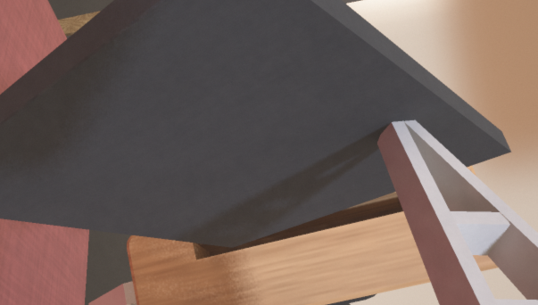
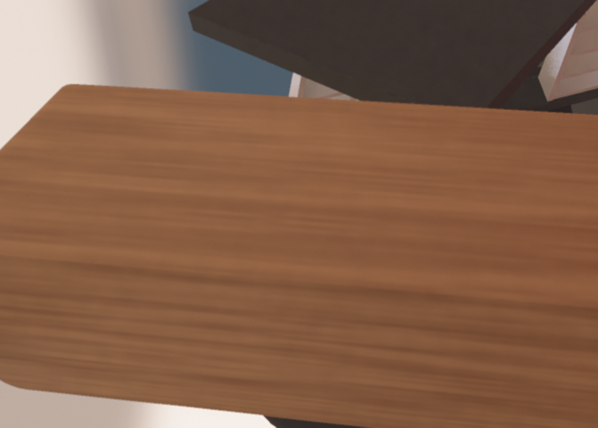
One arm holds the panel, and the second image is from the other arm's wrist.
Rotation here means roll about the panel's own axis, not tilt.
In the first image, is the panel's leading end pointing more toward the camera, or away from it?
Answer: away
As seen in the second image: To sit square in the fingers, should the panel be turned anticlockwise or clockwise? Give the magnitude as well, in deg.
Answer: 12° anticlockwise
